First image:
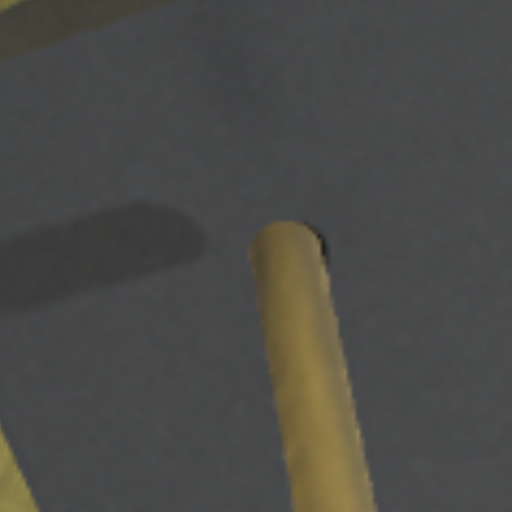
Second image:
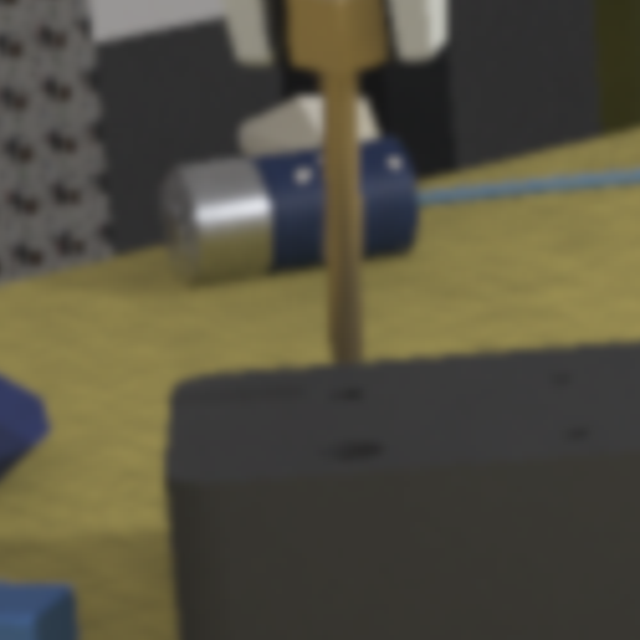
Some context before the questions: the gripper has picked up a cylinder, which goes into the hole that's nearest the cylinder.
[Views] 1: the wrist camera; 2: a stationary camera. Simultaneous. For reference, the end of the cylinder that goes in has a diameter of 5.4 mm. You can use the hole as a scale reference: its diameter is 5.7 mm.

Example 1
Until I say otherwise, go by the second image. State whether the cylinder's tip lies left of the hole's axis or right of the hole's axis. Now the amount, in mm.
right, 0.5 mm

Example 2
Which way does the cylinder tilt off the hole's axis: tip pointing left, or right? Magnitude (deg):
left, 2°

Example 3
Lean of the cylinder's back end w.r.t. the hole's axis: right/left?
right

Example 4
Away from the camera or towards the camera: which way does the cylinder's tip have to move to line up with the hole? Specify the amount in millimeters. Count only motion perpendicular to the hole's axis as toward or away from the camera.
towards, 2.4 mm

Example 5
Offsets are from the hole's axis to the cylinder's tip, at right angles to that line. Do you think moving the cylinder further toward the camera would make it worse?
No

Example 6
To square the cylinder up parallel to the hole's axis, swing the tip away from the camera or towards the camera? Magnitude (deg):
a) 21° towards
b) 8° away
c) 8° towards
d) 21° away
a

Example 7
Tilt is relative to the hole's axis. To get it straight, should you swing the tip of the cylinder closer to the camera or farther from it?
closer

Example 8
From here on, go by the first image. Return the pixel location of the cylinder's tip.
(284, 248)

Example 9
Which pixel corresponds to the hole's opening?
(292, 255)

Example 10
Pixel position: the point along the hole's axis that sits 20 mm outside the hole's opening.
(278, 341)

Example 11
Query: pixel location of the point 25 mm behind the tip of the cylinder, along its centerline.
(326, 468)

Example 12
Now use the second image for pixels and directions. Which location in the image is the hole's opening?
(346, 395)

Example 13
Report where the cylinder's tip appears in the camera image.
(346, 355)

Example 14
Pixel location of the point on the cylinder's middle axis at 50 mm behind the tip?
(338, 83)

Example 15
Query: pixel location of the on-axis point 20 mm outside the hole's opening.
(336, 271)

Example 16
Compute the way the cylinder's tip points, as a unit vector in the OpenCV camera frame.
[0.05, 0.82, 0.57]

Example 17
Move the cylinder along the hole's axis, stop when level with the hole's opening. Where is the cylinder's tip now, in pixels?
(349, 391)

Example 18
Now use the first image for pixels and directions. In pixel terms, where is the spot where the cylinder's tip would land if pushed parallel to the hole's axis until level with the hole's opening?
(288, 225)

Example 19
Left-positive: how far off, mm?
0.7 mm
